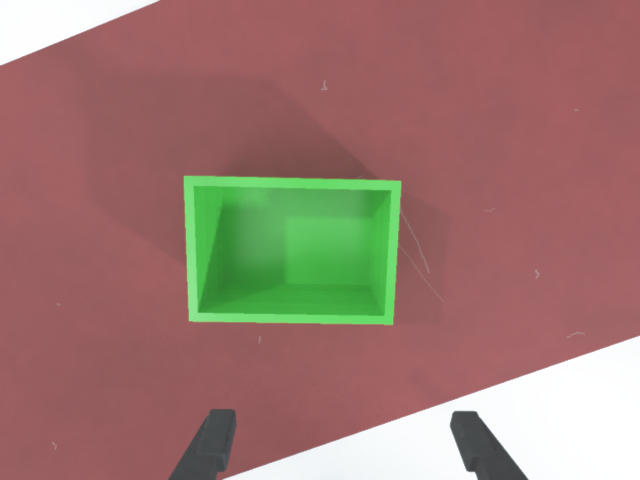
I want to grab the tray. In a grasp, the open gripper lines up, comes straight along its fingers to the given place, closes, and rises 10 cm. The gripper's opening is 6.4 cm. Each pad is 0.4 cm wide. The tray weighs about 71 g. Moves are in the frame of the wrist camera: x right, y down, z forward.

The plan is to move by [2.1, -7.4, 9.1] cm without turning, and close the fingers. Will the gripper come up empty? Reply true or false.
false
